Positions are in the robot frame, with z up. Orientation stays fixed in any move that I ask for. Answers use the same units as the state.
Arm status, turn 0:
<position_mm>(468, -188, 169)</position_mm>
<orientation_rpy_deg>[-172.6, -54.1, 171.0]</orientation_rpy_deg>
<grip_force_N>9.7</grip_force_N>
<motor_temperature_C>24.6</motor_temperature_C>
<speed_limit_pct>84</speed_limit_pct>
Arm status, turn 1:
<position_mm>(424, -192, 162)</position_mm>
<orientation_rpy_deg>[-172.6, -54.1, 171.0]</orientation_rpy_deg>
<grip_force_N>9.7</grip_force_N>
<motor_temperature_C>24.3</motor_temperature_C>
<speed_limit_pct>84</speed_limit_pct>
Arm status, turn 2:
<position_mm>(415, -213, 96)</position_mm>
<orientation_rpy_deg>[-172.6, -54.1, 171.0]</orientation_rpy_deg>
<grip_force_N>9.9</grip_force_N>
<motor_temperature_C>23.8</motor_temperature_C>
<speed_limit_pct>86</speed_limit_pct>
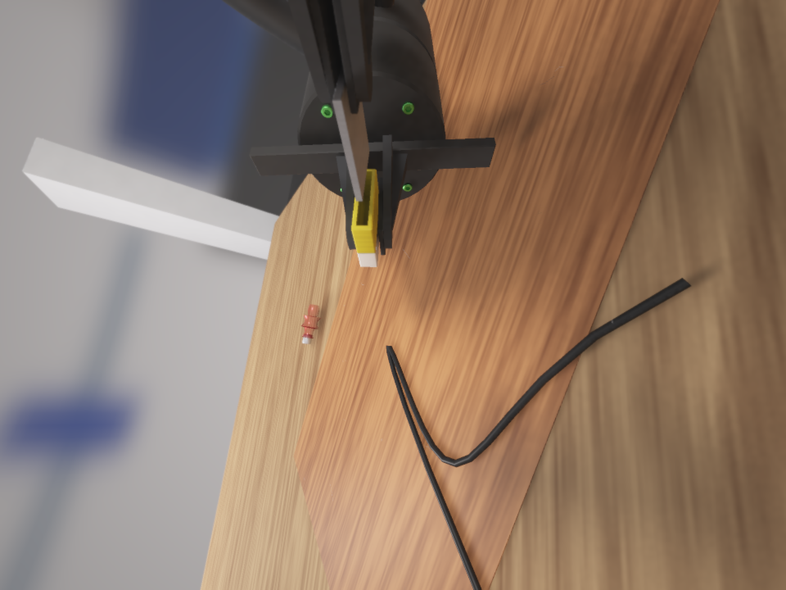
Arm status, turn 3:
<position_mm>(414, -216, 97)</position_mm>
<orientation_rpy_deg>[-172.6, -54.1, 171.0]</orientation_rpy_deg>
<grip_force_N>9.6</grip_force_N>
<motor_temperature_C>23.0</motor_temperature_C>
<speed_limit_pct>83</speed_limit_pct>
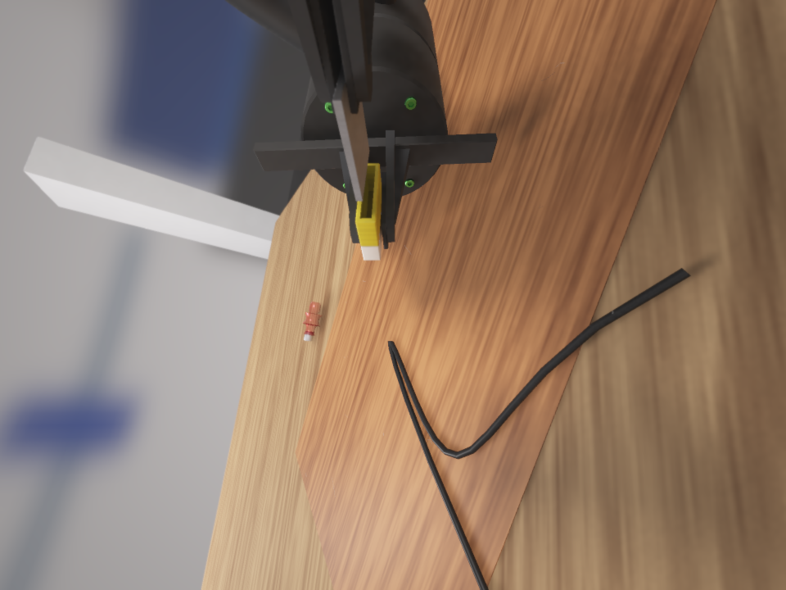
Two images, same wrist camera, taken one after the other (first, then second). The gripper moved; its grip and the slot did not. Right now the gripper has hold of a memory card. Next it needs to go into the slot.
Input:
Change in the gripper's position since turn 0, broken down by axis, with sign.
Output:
(-54, -28, -72)

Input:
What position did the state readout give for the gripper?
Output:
(414, -216, 97)
